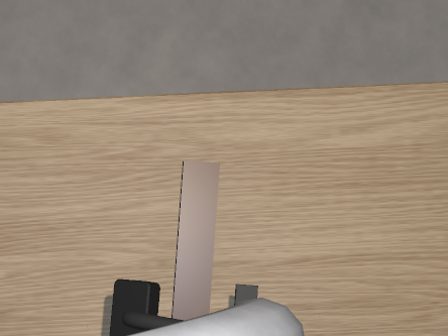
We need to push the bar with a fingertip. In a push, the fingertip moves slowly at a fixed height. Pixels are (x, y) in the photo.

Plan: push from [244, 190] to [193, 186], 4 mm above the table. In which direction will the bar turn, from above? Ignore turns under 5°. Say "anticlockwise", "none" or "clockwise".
anticlockwise
